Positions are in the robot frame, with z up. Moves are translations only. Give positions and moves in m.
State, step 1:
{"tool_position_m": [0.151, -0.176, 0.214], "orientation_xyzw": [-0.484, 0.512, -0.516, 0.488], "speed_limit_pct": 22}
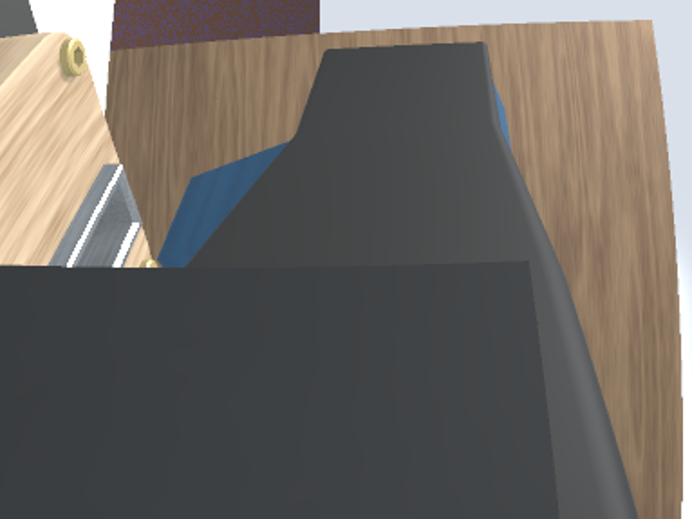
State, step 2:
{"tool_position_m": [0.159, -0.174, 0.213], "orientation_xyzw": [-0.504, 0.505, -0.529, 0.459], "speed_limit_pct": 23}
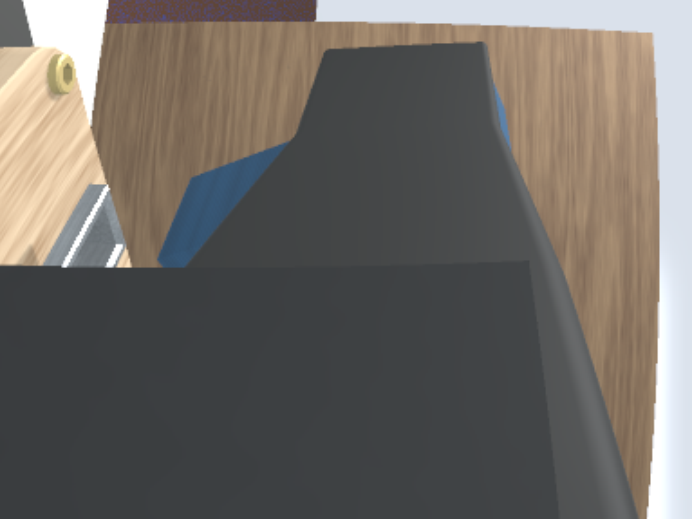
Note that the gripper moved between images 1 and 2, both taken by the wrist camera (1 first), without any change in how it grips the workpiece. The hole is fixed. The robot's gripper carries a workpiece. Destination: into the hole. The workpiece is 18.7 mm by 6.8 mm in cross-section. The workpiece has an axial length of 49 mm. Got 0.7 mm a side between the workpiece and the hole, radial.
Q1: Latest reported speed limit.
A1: 23%
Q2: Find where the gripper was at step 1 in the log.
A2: [0.151, -0.176, 0.214]
